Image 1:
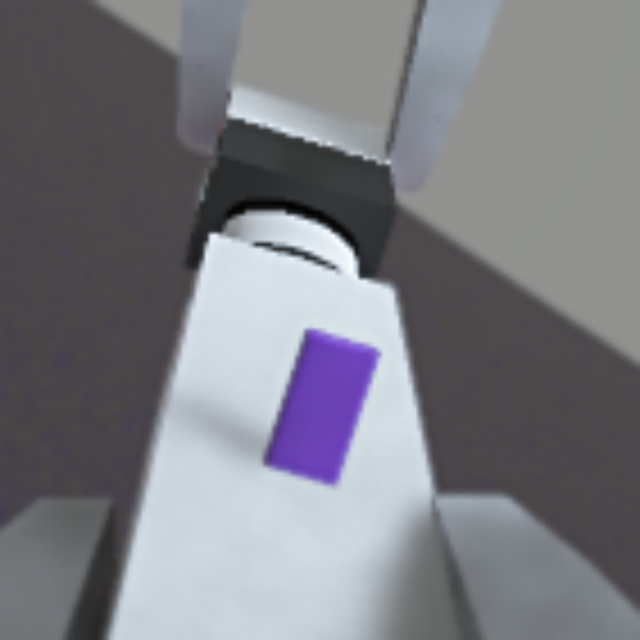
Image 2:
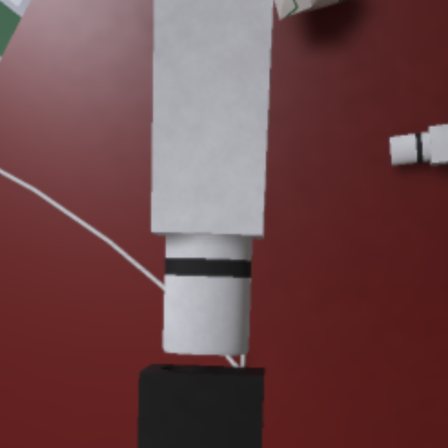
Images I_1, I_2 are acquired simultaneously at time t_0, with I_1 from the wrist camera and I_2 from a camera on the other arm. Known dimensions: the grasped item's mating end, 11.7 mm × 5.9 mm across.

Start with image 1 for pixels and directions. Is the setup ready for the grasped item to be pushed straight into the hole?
Yes. It's lined up and straight, so guide it straight in.
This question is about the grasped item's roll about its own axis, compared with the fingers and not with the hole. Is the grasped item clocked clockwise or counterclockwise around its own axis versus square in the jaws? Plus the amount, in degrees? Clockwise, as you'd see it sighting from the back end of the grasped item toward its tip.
Clockwise, 17 degrees
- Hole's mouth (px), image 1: (290, 238)
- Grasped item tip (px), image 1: (289, 247)
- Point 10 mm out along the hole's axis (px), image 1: (289, 272)
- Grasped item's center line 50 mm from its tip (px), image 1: (280, 490)
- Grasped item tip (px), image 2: (205, 352)
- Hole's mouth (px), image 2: (205, 369)
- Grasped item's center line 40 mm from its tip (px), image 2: (214, 50)
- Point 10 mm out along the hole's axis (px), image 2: (207, 295)
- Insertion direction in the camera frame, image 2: [-0.03, 1.00, 0.06]
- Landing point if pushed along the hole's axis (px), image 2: (205, 369)
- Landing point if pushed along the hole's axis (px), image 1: (290, 240)
